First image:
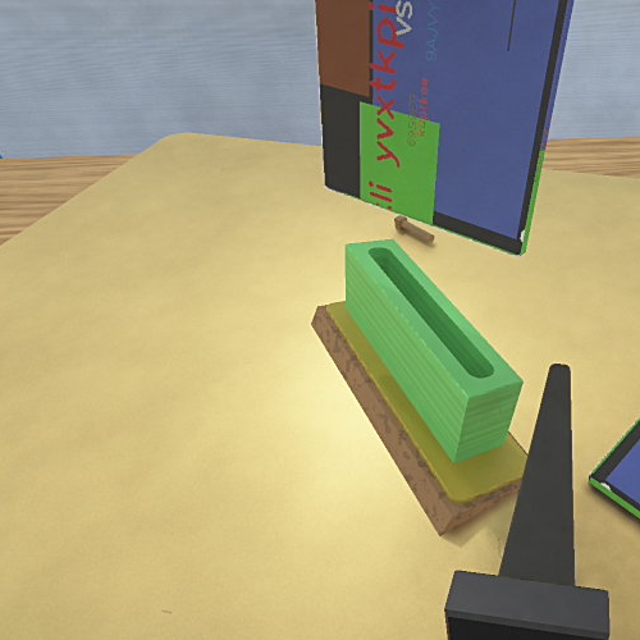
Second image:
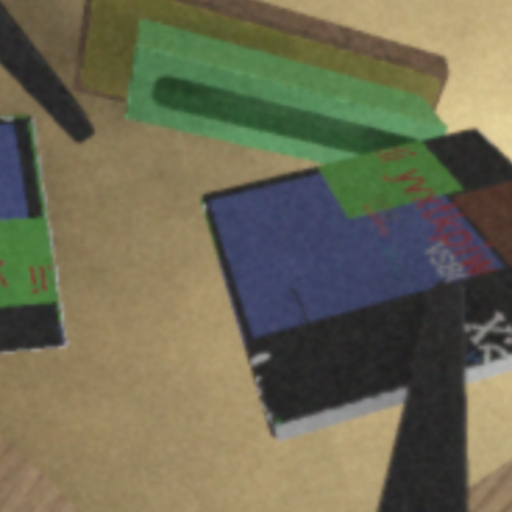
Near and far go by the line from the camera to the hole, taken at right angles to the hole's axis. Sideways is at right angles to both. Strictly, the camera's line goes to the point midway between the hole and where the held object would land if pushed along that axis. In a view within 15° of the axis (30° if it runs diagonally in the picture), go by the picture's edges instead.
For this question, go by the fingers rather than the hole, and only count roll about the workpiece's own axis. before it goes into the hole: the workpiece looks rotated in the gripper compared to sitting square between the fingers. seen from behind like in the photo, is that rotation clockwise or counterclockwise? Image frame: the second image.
counterclockwise
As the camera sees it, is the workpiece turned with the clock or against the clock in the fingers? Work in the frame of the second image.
against
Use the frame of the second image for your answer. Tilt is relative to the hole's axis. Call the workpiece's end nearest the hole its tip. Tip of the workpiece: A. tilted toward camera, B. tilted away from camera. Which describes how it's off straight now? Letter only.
A
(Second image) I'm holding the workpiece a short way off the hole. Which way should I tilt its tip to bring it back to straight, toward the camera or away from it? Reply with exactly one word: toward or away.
away
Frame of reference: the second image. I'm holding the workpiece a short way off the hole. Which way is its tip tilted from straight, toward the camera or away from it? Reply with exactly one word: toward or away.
toward
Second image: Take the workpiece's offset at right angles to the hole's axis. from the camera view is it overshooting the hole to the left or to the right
to the right
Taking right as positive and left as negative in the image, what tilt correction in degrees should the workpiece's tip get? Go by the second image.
4°
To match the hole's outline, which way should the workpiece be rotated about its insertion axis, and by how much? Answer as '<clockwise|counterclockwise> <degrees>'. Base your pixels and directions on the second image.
clockwise 26
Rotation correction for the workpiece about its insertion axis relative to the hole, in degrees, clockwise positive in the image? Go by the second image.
+26
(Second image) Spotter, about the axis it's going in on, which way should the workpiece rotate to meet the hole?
Clockwise
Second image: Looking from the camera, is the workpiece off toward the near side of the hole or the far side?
Far side
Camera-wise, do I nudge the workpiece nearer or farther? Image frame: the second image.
nearer
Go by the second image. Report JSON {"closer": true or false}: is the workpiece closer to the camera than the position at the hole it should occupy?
{"closer": false}
